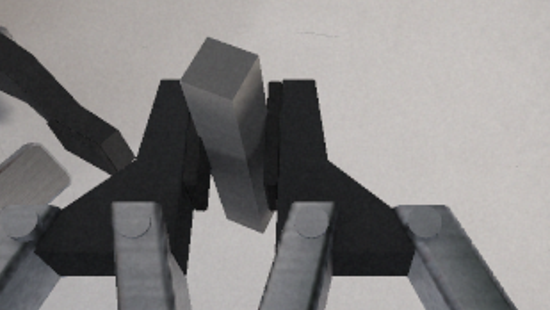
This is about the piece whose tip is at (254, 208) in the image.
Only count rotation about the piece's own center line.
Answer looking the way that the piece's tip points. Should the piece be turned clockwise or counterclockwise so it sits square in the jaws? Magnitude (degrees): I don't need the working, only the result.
Counterclockwise, 23°
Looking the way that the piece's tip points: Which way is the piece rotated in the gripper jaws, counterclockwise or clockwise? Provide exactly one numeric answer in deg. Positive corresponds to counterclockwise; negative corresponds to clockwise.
-23
